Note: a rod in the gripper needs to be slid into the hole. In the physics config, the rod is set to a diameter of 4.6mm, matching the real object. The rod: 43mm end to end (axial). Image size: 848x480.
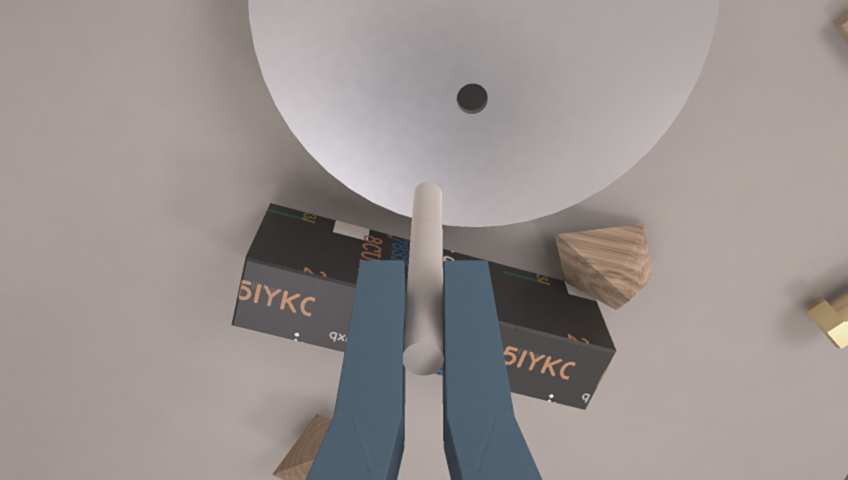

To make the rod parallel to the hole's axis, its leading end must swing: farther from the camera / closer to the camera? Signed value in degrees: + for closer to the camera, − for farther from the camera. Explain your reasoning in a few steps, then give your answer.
Leading end at (427, 194)
30 mm back along its center line: (424, 294)
If it were straight, that would be at (428, 291)
The difference has a component of 2.5 px farther from the camera
At about 6.75 px/mm, that's 2.5 / 6.75 = 0.4 mm
Its rear end leans asin(0.4 / 30) = 1° that way, so its leading end points closer to the camera
=> -1
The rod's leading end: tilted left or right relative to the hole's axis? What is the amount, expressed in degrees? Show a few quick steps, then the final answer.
Leading end at (427, 194)
30 mm back along its center line: (424, 294)
If it were straight, that would be at (428, 291)
The difference has a component of 4.4 px left
At about 7.91 px/mm, that's 4.4 / 7.91 = 0.6 mm
Its rear end leans asin(0.6 / 30) = 1° that way, so its leading end points right
=> Right, 1°
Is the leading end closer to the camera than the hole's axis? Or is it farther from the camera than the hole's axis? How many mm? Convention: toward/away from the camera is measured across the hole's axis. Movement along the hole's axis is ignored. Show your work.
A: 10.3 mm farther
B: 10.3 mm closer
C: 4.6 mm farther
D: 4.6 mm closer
Leading end at (427, 194), hole at (472, 98)
Gap along the axis ≈ 35.0 mm
Pushed straight in, it lands at (426, 125)
Its miss has a component of 21.6 px farther from the camera
Scale that way ≈ 4.7 px/mm
Offset = 21.6 / 4.7 = 4.6 mm
=> C
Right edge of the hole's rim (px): (488, 97)
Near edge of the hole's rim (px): (470, 83)
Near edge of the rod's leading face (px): (426, 181)
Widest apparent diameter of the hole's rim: 32 px
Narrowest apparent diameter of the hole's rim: 30 px
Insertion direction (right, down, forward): [0.00, -0.47, 0.89]
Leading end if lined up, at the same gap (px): (485, 161)
